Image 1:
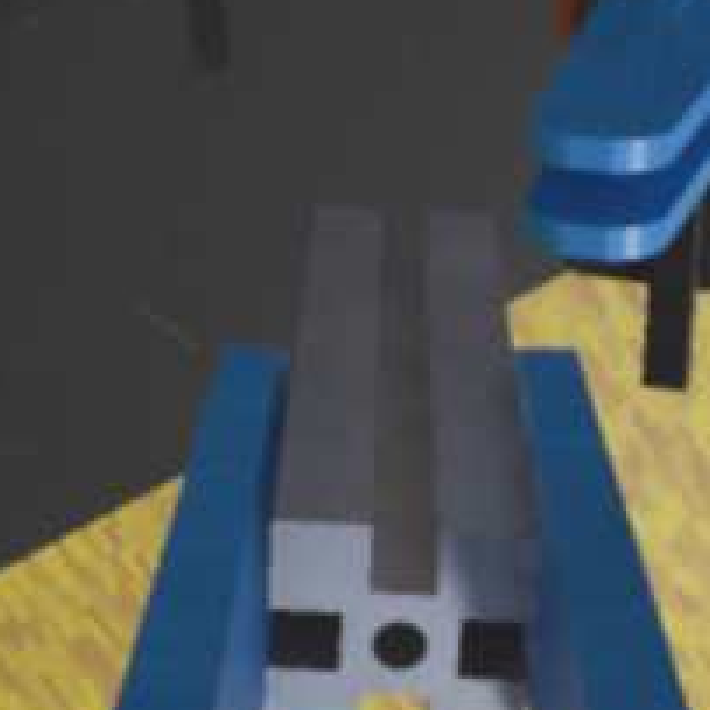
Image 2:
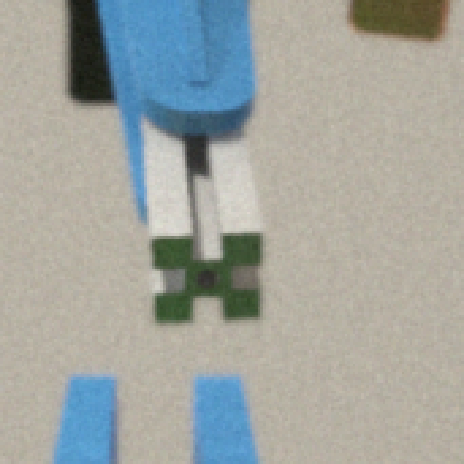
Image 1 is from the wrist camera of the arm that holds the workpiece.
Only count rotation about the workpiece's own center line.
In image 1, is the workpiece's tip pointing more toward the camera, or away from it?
Away
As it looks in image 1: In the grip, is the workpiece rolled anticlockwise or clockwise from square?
Clockwise
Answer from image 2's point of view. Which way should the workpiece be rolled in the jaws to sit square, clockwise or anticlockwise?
Clockwise
